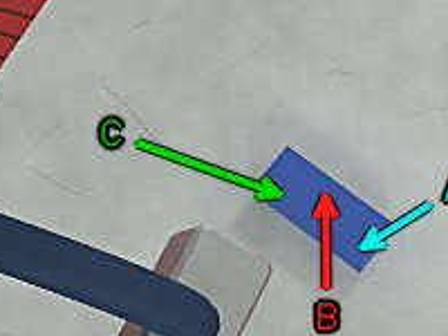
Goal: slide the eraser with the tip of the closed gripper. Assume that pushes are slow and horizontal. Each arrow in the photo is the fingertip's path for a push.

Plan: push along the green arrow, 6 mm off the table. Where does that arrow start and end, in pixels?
From [139, 143] to [278, 194]

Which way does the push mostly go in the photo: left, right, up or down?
right

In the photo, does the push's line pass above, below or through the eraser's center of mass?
Through it

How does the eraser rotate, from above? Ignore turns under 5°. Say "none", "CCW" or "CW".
none
